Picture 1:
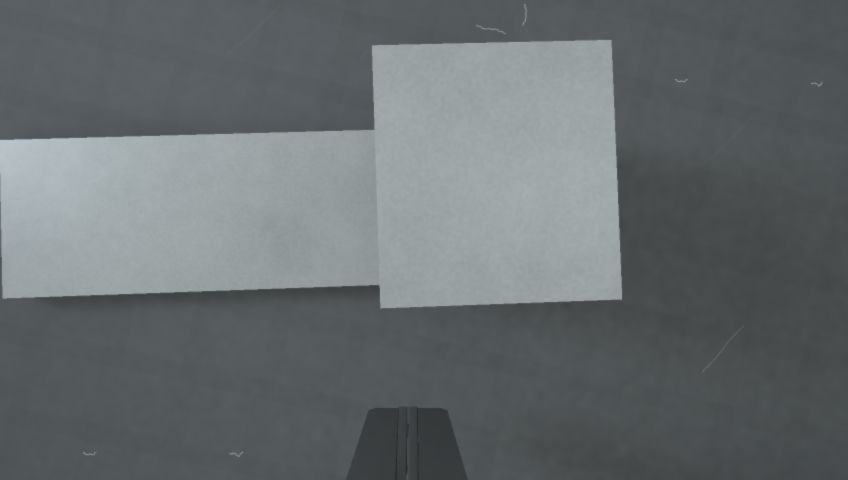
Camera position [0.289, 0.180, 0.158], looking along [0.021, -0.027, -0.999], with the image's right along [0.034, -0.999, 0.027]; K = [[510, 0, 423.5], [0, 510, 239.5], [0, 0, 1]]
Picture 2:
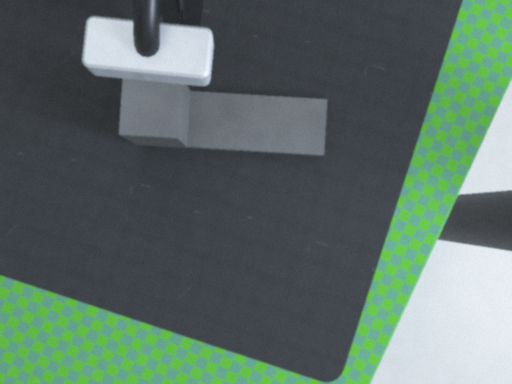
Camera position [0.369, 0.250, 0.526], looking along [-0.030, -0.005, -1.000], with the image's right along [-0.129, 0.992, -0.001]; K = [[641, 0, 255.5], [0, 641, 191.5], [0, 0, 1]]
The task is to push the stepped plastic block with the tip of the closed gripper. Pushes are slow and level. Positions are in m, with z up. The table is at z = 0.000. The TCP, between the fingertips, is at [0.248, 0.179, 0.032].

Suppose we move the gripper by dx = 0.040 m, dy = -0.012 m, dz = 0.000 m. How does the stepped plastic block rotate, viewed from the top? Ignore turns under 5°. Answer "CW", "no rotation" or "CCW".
CCW
